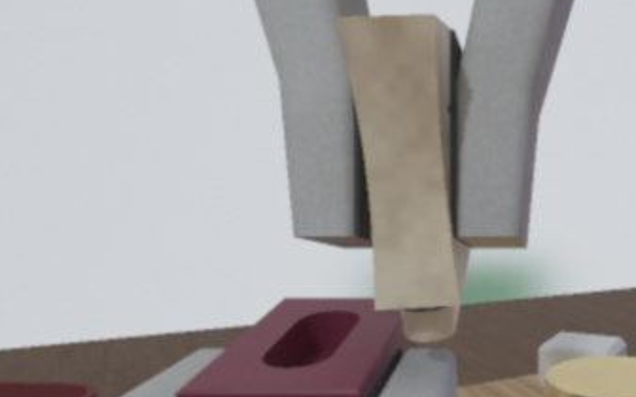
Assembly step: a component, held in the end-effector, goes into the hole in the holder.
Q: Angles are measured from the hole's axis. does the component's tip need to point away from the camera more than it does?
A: yes

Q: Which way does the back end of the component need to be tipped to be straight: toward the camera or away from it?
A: The back end needs to be tipped toward the camera.

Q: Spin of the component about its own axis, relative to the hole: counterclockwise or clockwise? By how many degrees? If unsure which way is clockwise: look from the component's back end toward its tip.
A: Counterclockwise, 4°

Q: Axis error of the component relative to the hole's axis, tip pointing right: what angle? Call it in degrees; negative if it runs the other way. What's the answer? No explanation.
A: 2

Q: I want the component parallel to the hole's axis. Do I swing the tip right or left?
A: Left

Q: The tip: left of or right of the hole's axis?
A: Right

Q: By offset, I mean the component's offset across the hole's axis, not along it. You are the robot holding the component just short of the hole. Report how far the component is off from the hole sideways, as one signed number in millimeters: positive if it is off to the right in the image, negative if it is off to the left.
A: +18 mm

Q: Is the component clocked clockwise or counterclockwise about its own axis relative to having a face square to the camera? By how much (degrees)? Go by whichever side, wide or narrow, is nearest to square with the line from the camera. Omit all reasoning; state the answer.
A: Clockwise, 7°
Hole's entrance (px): (314, 336)
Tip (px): (434, 318)
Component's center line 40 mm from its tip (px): (406, 41)
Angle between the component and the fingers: 18°
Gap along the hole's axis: 2 mm
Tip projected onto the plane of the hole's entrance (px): (435, 333)
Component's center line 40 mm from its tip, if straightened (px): (416, 41)
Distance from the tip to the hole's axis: 18 mm
